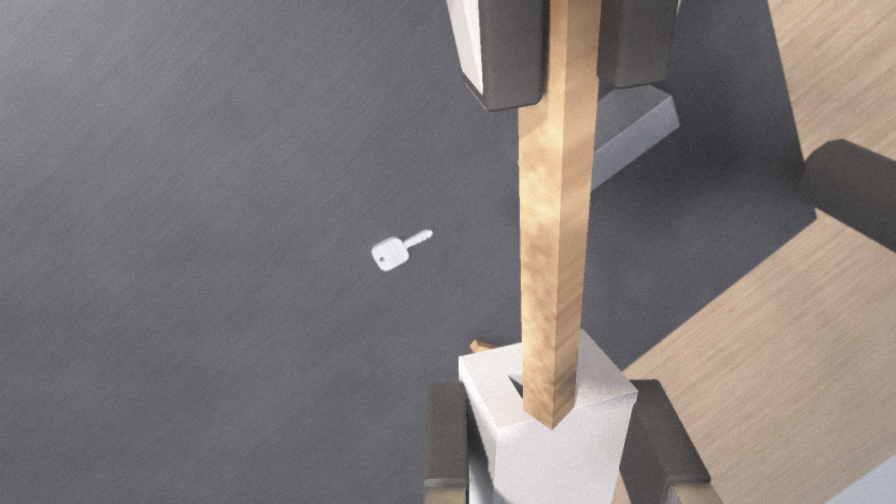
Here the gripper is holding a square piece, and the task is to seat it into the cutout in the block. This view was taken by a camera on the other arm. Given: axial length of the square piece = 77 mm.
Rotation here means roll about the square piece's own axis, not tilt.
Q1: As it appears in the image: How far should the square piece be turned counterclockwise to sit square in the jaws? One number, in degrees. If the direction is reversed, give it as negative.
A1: -31
